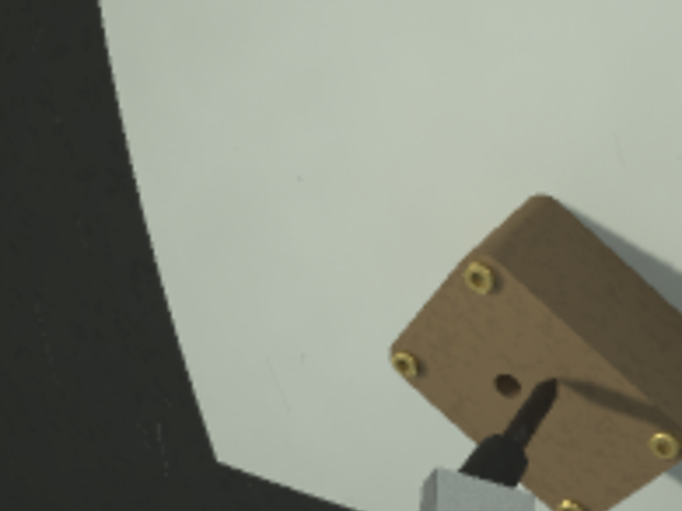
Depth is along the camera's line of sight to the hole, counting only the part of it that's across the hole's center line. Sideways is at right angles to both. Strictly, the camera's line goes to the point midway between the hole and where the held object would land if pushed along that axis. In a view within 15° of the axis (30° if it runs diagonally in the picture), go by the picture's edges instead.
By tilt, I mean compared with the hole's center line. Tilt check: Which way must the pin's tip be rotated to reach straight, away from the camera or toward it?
The tip must be rotated 15.9° toward the camera.
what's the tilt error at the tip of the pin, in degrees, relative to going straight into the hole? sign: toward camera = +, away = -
-15.9°
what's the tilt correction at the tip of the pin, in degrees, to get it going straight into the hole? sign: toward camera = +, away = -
+15.9°
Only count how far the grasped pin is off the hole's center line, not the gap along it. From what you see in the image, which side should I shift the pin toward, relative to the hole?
The left
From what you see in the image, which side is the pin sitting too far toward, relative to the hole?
The right
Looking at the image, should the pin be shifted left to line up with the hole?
Yes
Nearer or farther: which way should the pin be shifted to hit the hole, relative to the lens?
Farther
